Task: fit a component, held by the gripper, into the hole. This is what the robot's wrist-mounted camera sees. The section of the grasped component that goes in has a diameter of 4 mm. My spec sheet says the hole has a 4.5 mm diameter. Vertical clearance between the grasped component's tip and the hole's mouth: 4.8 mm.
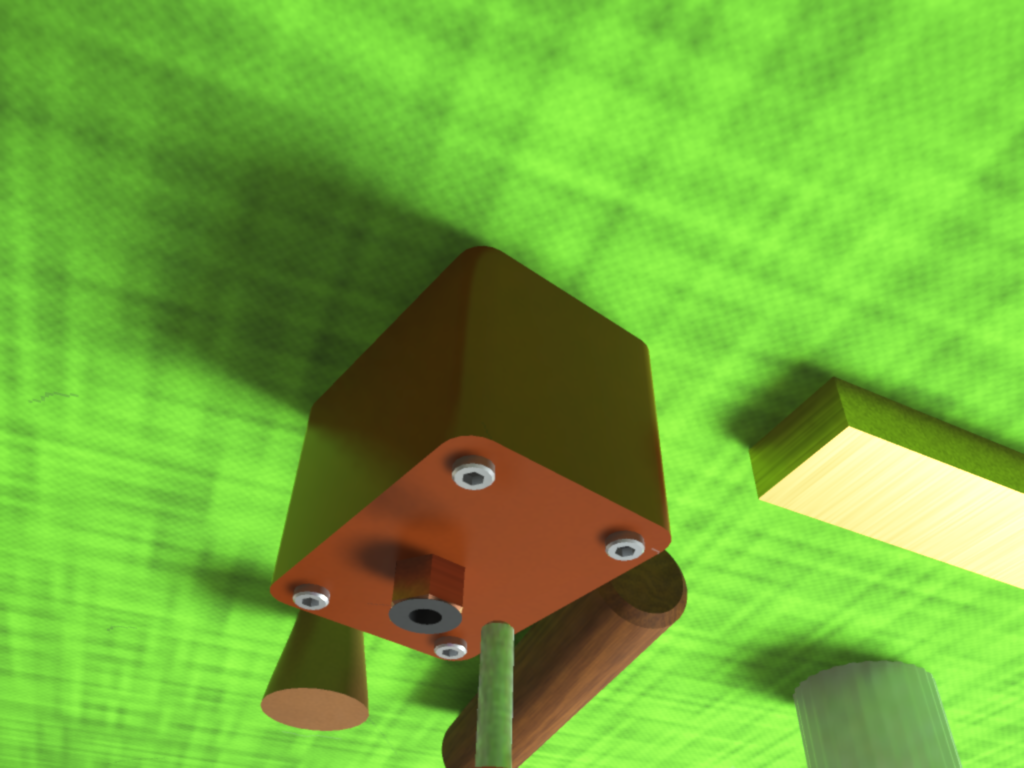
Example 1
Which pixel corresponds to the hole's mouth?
x=425, y=616
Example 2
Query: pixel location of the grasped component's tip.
x=497, y=625
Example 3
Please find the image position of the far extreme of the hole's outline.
x=425, y=624
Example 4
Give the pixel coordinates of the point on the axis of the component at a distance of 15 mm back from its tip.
x=493, y=751
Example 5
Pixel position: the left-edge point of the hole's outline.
x=408, y=615
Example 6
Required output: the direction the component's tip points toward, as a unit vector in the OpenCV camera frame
[0.02, -0.77, 0.64]
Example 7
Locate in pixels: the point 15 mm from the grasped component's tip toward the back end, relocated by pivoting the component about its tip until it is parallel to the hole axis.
x=493, y=749
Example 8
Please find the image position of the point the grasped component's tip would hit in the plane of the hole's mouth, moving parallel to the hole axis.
x=498, y=590
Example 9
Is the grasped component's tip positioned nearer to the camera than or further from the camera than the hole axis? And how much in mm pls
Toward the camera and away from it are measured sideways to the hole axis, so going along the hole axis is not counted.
Nearer, 8 mm
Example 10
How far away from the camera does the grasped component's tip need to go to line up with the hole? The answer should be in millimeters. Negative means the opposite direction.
8
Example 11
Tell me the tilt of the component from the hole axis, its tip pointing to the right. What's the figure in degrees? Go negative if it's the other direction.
0
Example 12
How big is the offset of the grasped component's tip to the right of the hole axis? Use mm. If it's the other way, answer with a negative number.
9
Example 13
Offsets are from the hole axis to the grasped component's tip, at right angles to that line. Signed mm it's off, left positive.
-9 mm
